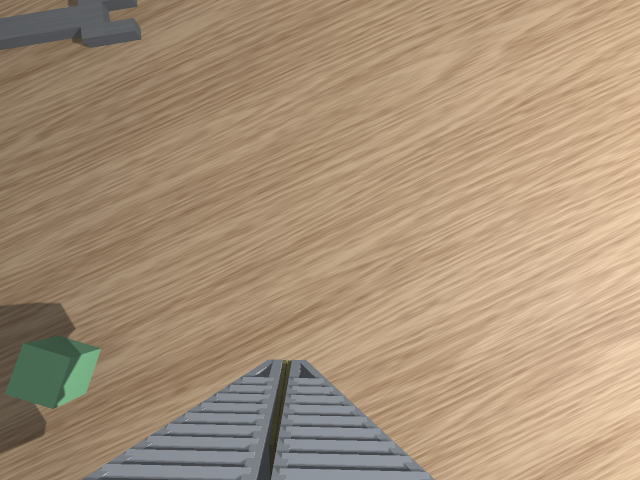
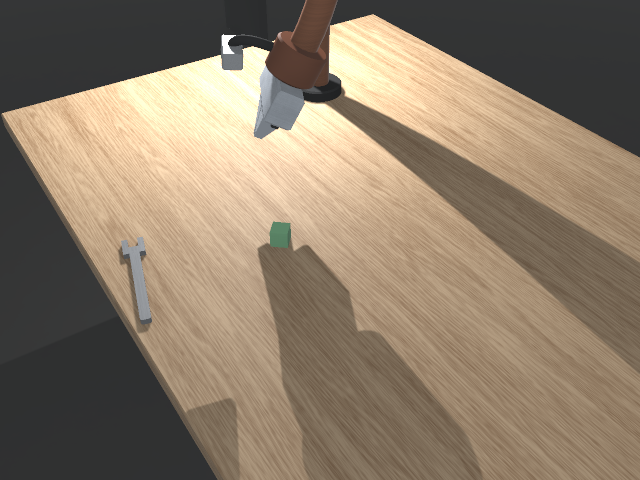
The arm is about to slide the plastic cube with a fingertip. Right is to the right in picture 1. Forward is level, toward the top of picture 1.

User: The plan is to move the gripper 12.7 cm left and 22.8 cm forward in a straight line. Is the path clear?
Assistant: Yes.
